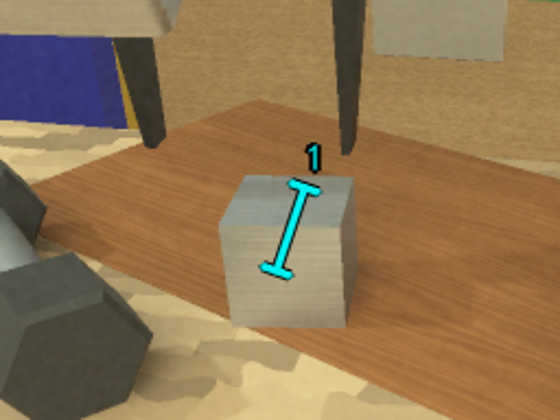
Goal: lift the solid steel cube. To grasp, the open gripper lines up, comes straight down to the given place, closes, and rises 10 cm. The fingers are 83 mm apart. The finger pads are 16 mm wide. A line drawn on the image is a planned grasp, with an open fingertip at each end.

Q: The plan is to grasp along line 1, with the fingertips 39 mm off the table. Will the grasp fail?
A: No.
